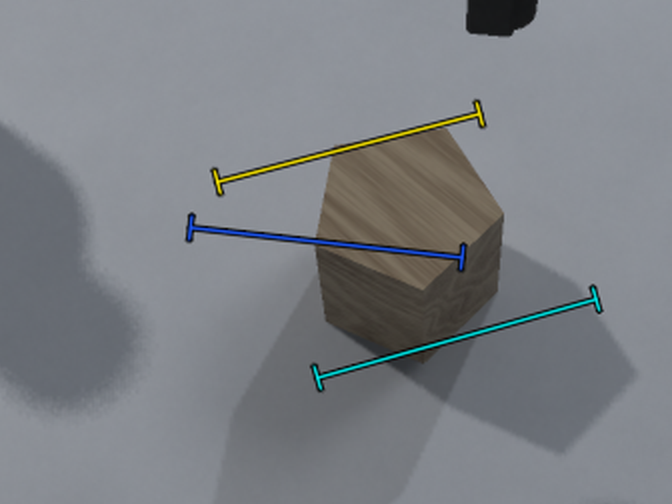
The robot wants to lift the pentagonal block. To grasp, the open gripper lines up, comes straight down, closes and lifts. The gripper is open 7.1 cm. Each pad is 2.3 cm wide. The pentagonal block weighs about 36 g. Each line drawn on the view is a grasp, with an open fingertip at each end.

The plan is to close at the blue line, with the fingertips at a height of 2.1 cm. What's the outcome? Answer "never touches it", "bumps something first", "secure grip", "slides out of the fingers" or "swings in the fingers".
bumps something first
